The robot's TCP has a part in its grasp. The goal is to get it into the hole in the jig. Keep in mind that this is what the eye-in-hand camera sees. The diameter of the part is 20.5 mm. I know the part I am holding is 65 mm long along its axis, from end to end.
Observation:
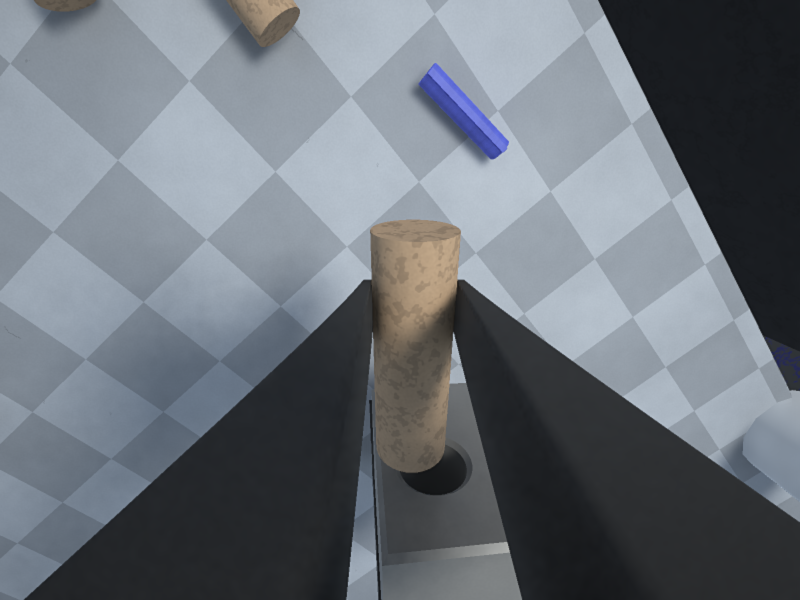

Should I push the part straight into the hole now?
Not yet. Tilt the part's tail end 3.2° away from the viewer, pivoting on its tip. Shift the part 7.0 mm to the right and 1.6 mm away from the viewer. Then push it straight in.

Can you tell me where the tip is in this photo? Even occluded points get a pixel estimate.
[410, 443]

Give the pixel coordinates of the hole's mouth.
[432, 462]

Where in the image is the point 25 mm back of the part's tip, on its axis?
[411, 375]

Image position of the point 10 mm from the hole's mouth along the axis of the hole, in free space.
[433, 436]

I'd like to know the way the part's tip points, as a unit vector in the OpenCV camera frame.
[0.00, 0.91, 0.41]

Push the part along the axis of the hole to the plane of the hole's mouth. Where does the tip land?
[410, 465]

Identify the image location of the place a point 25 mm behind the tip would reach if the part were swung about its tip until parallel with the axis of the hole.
[410, 372]
